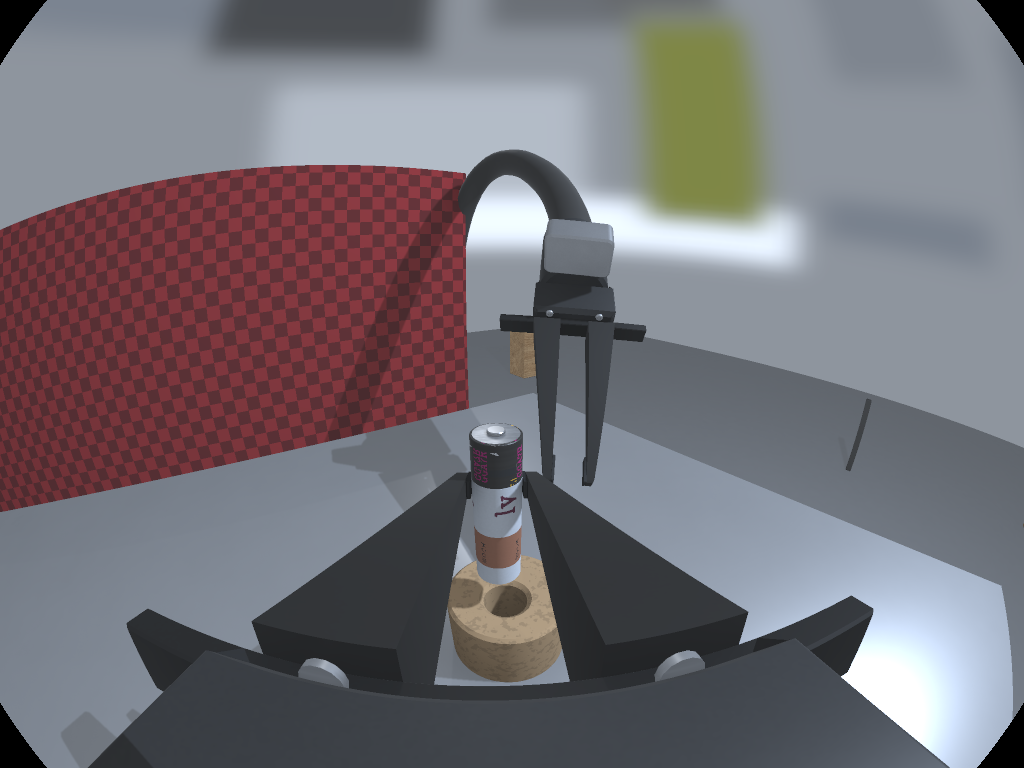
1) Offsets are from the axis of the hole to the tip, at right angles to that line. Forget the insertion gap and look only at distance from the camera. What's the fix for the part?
Move it toward the camera.
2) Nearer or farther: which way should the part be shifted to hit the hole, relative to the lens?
Nearer
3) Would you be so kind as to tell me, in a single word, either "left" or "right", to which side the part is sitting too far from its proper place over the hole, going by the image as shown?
left
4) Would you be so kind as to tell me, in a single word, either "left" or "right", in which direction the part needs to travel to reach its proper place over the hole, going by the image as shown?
right
